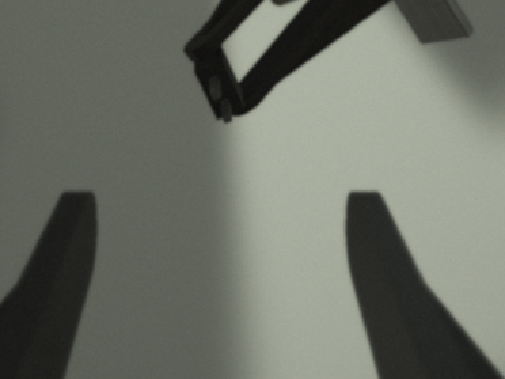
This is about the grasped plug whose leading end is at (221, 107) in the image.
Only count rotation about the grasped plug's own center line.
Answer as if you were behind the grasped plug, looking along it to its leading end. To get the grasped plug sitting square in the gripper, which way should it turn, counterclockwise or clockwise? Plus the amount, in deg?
clockwise, 11 degrees
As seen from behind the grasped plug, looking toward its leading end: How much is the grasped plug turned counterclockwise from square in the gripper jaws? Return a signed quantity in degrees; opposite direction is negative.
11
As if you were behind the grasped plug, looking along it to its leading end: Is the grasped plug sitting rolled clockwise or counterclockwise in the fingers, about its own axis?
counterclockwise
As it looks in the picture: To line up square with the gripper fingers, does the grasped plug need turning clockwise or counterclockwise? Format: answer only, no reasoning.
counterclockwise
